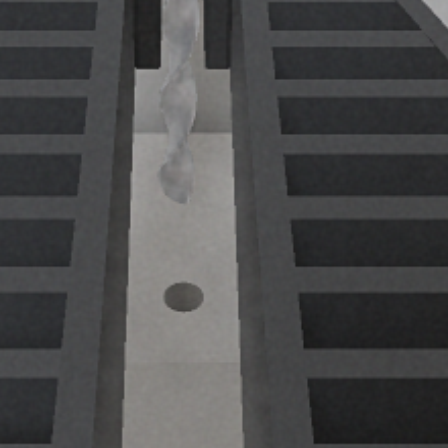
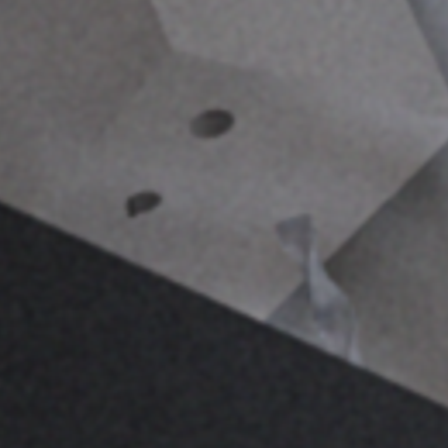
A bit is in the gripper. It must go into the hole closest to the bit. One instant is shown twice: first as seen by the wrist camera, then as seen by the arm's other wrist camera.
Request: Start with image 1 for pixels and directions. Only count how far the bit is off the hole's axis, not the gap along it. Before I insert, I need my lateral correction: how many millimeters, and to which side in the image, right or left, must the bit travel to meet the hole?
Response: 0.9 mm, right
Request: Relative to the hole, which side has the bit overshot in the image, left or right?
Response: Left
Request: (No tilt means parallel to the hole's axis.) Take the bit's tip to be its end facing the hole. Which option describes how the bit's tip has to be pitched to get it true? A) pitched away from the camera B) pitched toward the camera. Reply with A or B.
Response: A
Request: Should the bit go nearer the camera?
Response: Yes
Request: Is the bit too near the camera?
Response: No
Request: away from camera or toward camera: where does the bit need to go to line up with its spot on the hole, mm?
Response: toward camera, 4.1 mm
